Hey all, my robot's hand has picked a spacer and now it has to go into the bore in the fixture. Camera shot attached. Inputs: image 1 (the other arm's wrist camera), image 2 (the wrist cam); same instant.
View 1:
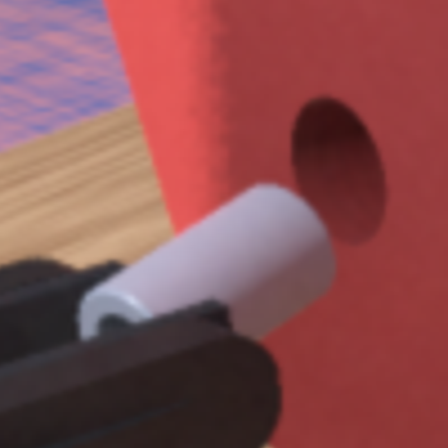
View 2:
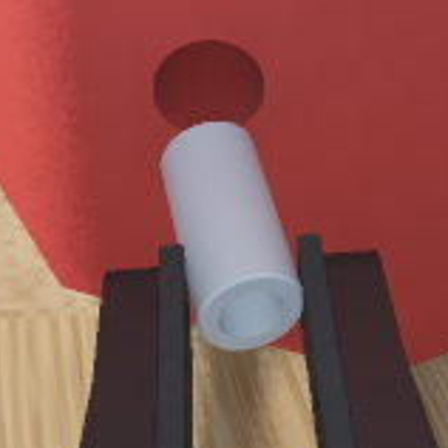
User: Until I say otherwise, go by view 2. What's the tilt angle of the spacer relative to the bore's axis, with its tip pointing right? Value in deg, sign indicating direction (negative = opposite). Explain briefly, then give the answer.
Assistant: Tip at (207, 158)
10 mm back along its center line: (230, 239)
If it were straight, that would be at (210, 228)
The difference has a component of 19.9 px right
At about 10.77 px/mm, that's 19.9 / 10.77 = 1.8 mm
Its back end leans asin(1.8 / 10) = 10° that way, so its tip points left
So: -10
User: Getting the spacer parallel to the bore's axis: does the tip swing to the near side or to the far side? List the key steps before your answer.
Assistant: Tip at (207, 158)
10 mm back along its center line: (230, 239)
If it were straight, that would be at (210, 228)
The difference has a component of 14.0 px to the far side
At about 8.8 px/mm, that's 14.0 / 8.8 = 1.6 mm
Its back end leans asin(1.6 / 10) = 9° that way, so its tip points to the near side
So: Far side
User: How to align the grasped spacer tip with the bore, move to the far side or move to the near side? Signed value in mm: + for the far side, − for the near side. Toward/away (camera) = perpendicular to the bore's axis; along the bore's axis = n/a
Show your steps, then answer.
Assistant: View 2: tip at (207, 158), bore at (208, 88)
View 1: tip at (286, 243), bore at (337, 171)
Let g be the gap along the axis, d the offset away from view 2's camera, and s the offset to the right in view 2
s ≈ -0.4 mm
In view 2 it looks 6.7 mm out along the axis: 0.57 g + 0.82 d = 6.7
In view 1 it looks 5.4 mm out along the axis: 0.81 g + 0.23 d - 0.53 s = 5.4
Solving: g = 5.1 mm, d = 4.6 mm
So: -4.6
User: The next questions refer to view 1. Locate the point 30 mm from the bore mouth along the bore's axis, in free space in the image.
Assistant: (3, 269)
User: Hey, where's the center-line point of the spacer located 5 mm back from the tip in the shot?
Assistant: (243, 271)
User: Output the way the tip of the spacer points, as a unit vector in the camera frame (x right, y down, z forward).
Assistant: [0.56, -0.52, 0.65]
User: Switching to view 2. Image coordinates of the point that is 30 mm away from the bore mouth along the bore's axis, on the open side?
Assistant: (218, 317)
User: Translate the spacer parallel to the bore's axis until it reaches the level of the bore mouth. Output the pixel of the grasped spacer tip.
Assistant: (206, 126)
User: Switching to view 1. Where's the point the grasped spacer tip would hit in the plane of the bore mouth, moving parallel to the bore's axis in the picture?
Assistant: (337, 227)
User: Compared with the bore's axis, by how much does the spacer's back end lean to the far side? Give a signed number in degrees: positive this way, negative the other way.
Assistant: -6
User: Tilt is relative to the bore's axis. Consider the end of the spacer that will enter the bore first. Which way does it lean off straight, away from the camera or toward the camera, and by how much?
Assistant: Away from the camera, 6°
